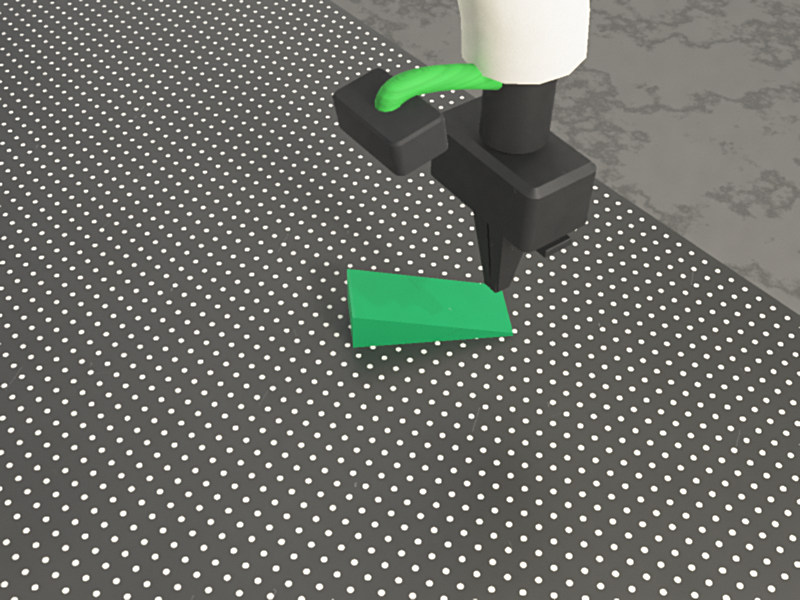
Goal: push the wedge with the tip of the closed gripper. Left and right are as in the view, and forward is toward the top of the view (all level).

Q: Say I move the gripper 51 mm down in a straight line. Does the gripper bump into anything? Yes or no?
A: No
